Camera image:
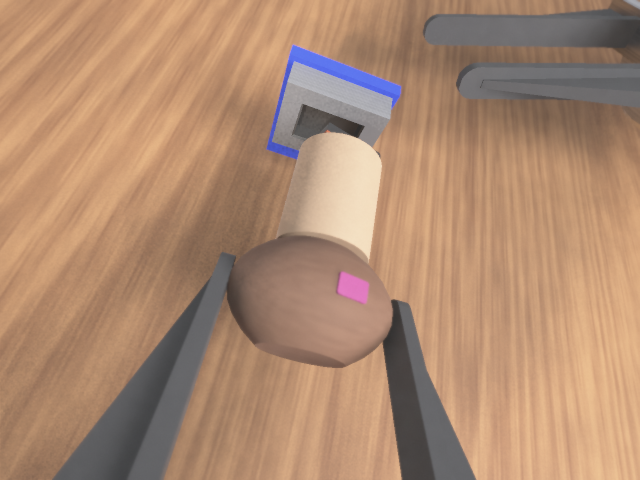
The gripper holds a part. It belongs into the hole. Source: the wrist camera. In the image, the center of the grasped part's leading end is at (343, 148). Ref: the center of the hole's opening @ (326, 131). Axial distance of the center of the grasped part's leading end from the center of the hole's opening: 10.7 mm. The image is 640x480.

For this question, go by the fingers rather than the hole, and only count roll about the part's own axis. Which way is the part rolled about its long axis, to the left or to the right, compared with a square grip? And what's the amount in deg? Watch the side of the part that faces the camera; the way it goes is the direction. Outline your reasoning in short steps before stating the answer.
Across its tip, its midline runs from (318, 134) to (366, 162)
Square in the fingers, that would run from (315, 139) to (370, 158)
So it's rolled about 16° to the right
Answer: 16° right
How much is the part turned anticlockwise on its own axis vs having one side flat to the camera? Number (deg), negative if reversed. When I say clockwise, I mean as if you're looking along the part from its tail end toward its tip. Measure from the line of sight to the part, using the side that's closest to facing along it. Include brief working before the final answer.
Across its tip, its midline runs from (318, 134) to (366, 162)
Square to the camera, that would run from (314, 143) to (371, 154)
So it's rolled about 27° clockwise
Answer: -27
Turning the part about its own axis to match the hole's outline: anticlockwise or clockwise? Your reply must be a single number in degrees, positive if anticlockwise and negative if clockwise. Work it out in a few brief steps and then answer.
Across its tip, its midline runs from (318, 134) to (366, 162)
Matched to the hole, that would run from (315, 139) to (370, 158)
So it's rolled about 16° clockwise
Answer: 16
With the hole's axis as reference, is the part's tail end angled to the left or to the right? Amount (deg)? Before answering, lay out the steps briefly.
Tip at (343, 148)
50 mm back along its center line: (315, 283)
If it were straight, that would be at (318, 282)
The difference has a component of 2.0 px to the left
At about 3.53 px/mm, that's 2.0 / 3.53 = 0.6 mm
Its tail end leans asin(0.6 / 50) = 1° that way, so its tip points to the right
Answer: 1° left
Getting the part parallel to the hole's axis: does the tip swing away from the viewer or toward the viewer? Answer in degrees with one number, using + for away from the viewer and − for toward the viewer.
1
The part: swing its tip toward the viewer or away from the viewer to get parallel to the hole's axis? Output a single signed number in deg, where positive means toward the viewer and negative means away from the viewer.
-1
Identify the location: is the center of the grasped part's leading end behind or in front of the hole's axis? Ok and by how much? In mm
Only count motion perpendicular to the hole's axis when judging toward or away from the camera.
4.5 mm in front
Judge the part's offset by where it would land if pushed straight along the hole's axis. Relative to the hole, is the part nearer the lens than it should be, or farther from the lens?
Nearer
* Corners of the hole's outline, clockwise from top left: (303, 105), (362, 126), (347, 154), (293, 135)
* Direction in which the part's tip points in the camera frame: [0.18, -0.87, 0.45]
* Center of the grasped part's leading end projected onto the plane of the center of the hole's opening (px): (347, 126)
